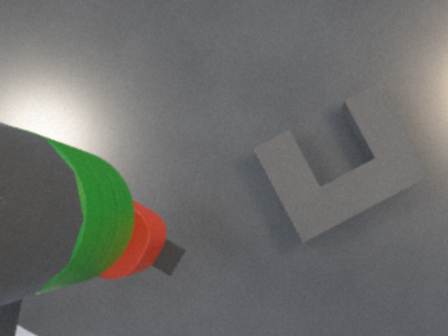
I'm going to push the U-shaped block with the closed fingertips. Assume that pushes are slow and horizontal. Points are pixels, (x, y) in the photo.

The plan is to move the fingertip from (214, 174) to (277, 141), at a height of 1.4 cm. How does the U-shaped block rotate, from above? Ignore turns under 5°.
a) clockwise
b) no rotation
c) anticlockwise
a
